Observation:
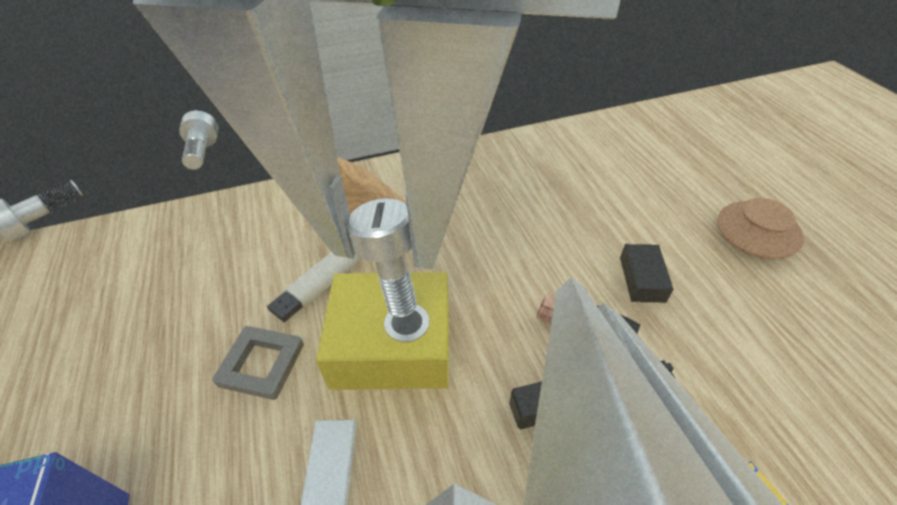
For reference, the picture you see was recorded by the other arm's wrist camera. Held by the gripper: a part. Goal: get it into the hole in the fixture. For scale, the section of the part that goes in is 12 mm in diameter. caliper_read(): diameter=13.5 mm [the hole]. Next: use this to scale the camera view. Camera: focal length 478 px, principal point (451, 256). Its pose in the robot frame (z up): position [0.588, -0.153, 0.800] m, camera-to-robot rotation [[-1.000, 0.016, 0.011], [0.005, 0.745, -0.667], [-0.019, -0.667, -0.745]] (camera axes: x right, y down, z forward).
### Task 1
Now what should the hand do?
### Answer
Tilt the part's back end 4° right and 10° toward the camera, pivoting on its leading end. Shift the part 0.8 mm right and 2.2 mm away from the camera. Then push it straight in.

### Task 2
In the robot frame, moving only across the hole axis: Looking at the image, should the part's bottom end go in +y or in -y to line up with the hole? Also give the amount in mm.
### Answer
-y, 2.3 mm

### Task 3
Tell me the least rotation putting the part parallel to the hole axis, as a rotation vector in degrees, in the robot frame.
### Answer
[-9, -6, 0]

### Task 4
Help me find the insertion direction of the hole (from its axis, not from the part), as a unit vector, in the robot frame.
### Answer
[0.00, 0.00, -1.00]

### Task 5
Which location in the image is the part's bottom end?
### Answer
(402, 307)

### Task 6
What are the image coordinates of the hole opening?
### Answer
(406, 321)

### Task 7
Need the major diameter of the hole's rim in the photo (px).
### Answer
32 px

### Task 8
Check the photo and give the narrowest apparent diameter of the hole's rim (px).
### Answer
26 px

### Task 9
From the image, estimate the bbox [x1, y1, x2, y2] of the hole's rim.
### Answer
[391, 308, 422, 335]

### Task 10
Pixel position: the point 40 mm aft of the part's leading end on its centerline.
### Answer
(381, 226)

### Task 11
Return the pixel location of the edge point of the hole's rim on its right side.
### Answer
(422, 318)

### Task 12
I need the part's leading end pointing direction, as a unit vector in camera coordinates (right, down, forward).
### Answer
[0.12, 0.77, 0.62]

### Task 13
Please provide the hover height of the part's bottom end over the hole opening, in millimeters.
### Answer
13.8 mm

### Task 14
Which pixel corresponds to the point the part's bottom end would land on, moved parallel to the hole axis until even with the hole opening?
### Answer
(405, 326)
